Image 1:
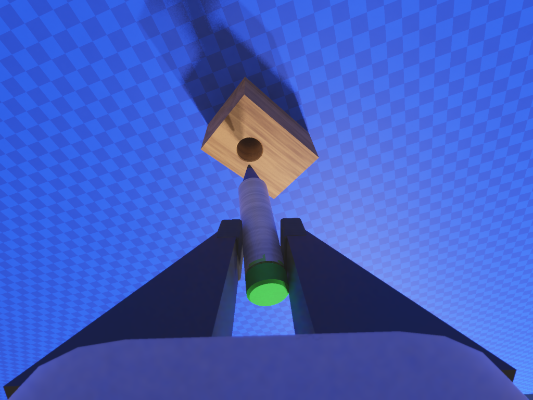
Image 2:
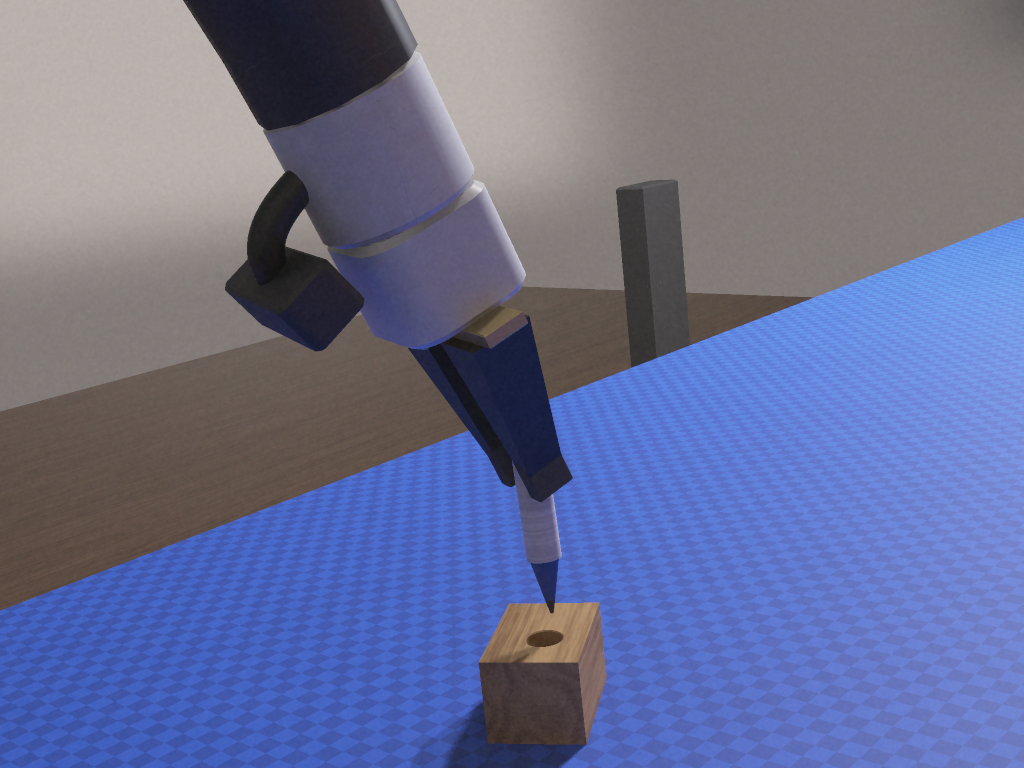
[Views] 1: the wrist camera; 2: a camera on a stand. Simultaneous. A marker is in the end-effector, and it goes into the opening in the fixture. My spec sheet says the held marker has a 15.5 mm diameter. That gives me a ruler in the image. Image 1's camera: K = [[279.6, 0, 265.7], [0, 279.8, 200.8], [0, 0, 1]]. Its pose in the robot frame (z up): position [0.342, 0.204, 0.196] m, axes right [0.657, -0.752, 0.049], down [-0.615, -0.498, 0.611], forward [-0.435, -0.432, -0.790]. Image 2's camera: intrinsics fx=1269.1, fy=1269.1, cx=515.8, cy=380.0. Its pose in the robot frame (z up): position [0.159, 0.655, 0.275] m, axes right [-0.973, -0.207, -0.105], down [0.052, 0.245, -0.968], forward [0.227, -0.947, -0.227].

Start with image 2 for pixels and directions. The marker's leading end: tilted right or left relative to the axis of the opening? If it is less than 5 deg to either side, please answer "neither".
neither

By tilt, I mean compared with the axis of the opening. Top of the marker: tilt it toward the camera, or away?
Toward

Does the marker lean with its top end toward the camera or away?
away

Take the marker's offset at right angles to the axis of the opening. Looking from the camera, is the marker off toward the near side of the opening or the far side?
Far side

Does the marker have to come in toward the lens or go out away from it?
in
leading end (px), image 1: [249, 165]
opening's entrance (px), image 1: [249, 149]
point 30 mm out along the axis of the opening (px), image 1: [249, 175]
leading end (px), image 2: [552, 612]
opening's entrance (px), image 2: [544, 638]
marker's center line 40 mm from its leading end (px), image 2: [539, 525]
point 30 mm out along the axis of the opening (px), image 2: [537, 574]
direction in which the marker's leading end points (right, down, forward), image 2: [0.14, 0.98, 0.16]
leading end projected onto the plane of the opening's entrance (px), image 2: [554, 635]
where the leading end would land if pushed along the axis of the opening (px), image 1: [249, 156]
